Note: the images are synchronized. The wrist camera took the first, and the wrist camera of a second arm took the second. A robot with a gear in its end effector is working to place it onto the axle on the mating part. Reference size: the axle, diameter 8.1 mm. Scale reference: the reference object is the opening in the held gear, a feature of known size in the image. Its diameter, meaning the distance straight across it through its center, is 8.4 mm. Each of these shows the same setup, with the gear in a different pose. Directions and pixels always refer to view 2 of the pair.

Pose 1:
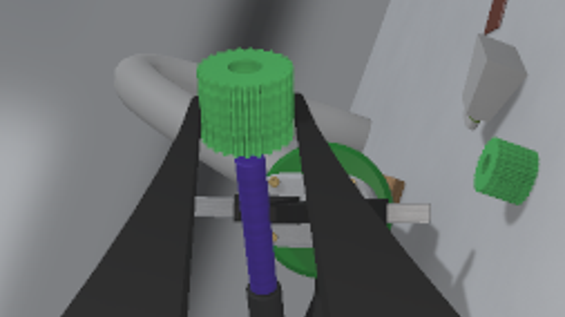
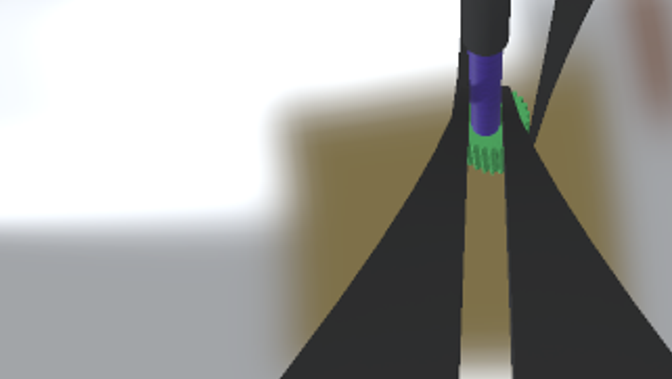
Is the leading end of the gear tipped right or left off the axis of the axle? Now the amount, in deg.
3° left
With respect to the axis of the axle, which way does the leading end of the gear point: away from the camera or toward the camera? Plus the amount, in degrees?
2° away
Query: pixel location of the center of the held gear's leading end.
[492, 116]

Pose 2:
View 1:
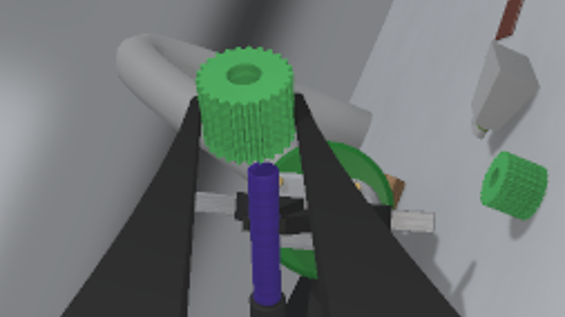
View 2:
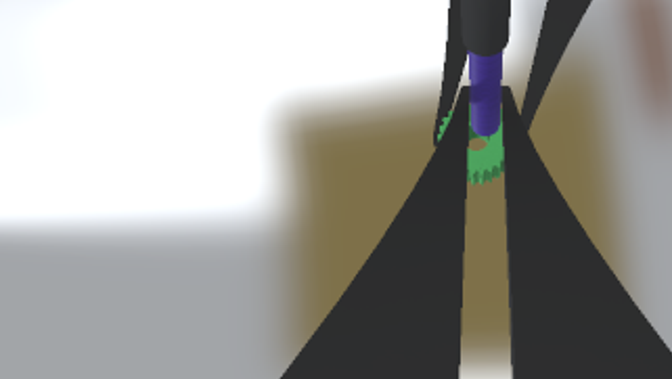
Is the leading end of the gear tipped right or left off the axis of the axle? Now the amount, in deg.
1° left
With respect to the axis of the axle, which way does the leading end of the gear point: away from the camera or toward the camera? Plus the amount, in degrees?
10° toward
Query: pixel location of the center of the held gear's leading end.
[475, 137]

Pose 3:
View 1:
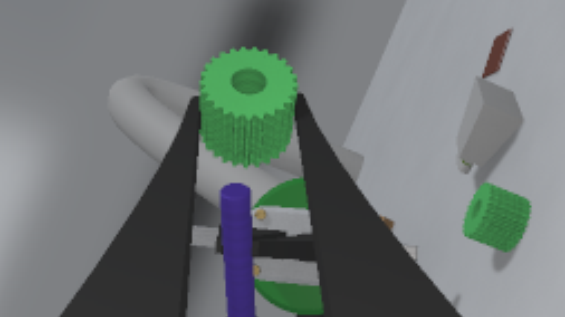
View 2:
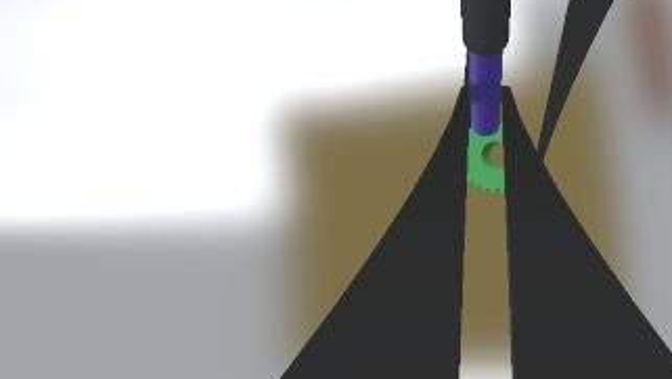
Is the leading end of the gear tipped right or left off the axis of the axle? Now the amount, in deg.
8° left
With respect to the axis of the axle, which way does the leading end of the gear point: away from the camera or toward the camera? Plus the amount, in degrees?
22° toward
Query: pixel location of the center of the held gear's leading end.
[494, 155]

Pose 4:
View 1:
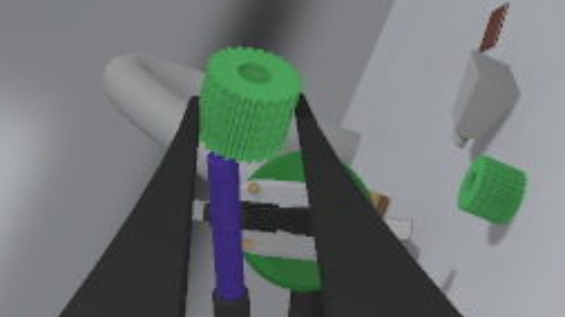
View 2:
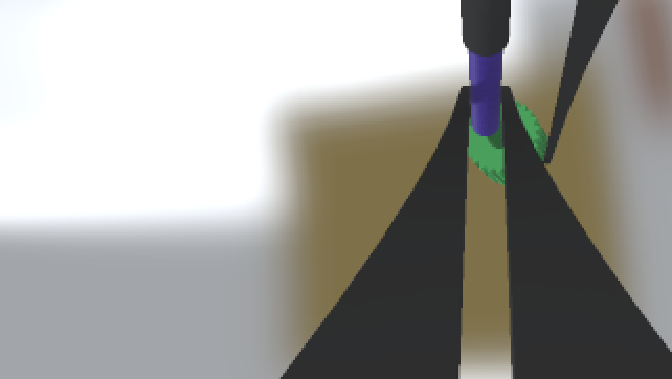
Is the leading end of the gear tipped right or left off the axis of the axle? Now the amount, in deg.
16° left
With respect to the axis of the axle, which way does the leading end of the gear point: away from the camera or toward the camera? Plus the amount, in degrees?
6° toward
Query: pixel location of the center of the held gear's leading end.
[500, 134]

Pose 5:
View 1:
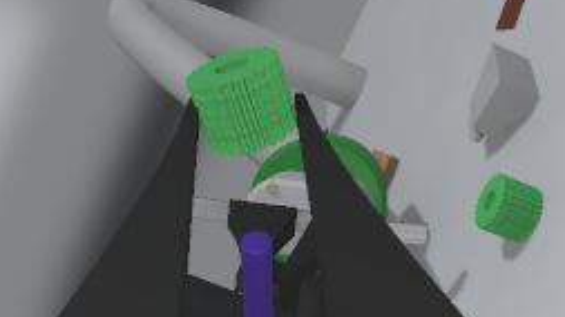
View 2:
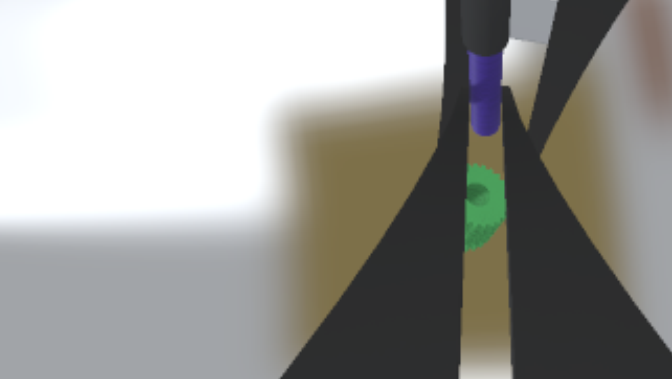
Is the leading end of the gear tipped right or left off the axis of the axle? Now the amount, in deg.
19° right
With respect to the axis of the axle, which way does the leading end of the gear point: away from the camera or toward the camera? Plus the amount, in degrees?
10° away
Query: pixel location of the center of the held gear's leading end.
[477, 194]

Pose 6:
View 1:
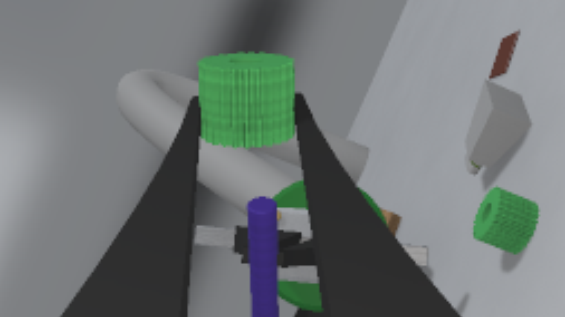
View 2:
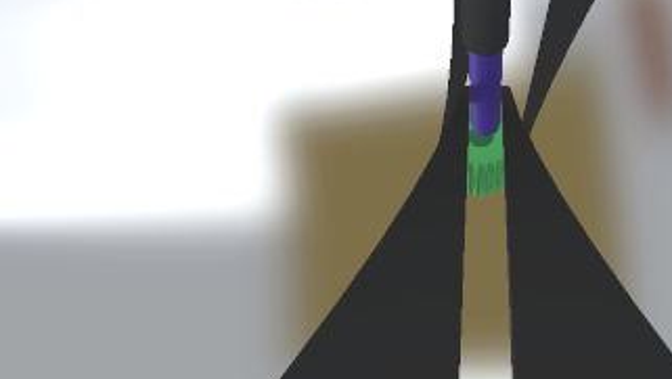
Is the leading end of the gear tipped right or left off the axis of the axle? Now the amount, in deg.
2° right
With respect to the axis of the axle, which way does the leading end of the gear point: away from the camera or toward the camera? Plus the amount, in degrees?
13° away
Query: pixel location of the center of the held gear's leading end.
[480, 136]
